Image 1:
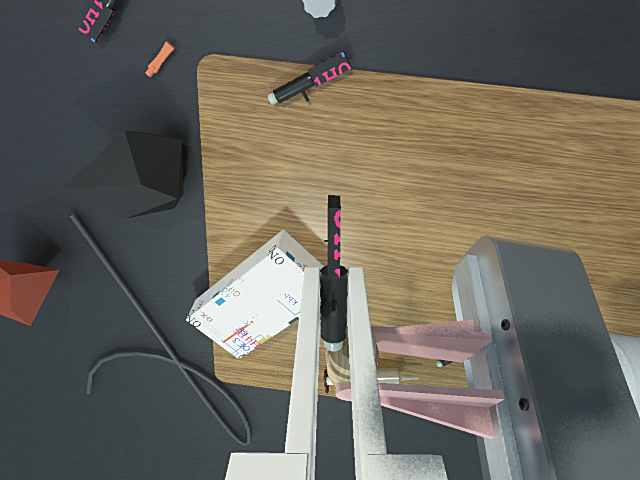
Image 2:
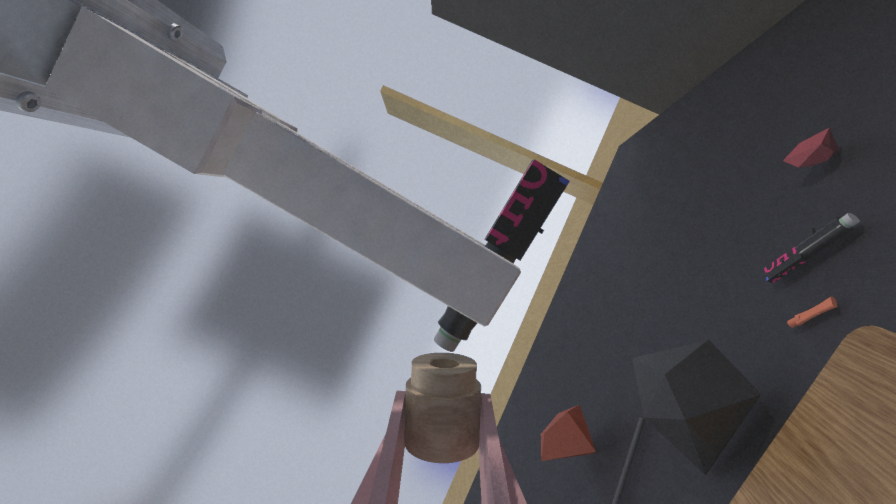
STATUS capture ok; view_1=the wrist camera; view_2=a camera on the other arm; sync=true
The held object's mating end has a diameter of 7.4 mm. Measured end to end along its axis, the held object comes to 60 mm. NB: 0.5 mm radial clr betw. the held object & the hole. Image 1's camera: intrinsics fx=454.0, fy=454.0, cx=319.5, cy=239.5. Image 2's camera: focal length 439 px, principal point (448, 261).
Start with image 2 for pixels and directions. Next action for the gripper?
Swing the held object's rear end 29.0° left, pivoting on its tip. Shift the held object 7 mm toward the camera. Then slide it straight in.

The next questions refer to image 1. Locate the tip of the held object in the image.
(333, 345)

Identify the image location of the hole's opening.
(352, 347)

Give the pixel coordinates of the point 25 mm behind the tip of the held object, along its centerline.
(333, 291)

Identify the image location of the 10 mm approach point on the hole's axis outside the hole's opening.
(352, 337)

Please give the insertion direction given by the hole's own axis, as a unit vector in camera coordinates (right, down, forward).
[0.05, 0.58, 0.82]

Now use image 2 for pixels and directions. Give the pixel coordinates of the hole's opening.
(444, 362)

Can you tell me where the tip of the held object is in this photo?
(443, 345)

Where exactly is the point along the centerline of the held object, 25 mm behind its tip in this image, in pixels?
(486, 274)

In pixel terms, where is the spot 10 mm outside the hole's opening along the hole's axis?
(445, 328)

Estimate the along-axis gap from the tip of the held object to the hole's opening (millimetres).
3

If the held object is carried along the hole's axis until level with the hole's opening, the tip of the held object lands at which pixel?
(443, 354)

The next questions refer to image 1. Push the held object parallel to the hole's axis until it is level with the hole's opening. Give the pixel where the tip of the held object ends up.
(333, 348)

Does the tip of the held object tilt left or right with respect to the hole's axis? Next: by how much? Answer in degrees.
1.3° left

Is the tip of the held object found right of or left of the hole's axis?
left

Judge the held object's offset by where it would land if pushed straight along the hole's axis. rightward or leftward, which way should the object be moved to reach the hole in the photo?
rightward
